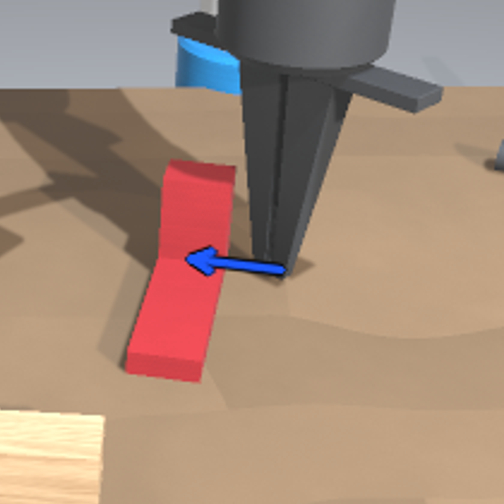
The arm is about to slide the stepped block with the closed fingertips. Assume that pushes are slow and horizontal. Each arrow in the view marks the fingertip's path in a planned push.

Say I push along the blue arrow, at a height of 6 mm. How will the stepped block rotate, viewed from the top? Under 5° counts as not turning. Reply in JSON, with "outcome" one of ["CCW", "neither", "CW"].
{"outcome": "CCW"}
